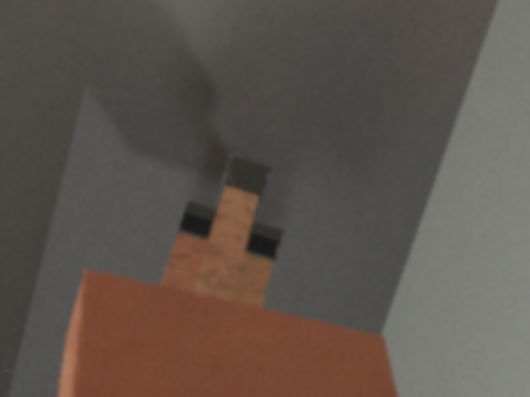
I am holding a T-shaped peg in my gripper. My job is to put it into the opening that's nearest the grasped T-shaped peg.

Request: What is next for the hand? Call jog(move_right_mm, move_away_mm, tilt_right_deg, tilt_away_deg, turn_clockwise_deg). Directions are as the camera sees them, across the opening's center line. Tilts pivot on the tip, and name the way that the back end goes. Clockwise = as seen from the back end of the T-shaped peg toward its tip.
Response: jog(0.0, 0.2, 0, 0, 0)
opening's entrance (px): x=238, y=204
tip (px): x=229, y=232
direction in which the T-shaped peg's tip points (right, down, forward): [0.18, -0.33, 0.93]
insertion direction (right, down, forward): [0.18, -0.33, 0.93]
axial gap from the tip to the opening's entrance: 5 mm
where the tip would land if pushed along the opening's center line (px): x=238, y=202
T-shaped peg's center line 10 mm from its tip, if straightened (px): x=211, y=293
